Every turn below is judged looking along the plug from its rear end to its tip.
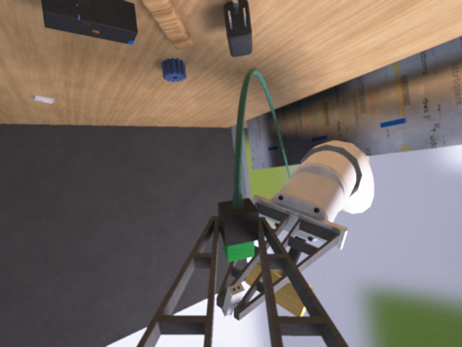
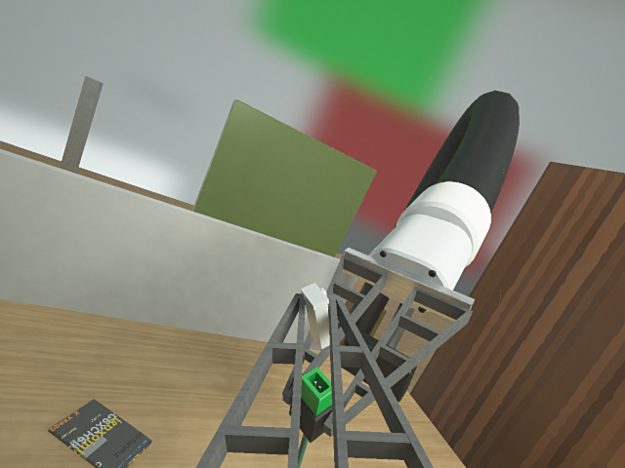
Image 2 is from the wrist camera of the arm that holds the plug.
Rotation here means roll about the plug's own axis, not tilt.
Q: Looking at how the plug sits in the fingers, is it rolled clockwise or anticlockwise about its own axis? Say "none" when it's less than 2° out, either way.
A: anticlockwise
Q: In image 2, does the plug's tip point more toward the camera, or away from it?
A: away
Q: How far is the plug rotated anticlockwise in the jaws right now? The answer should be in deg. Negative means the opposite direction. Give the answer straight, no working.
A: 28
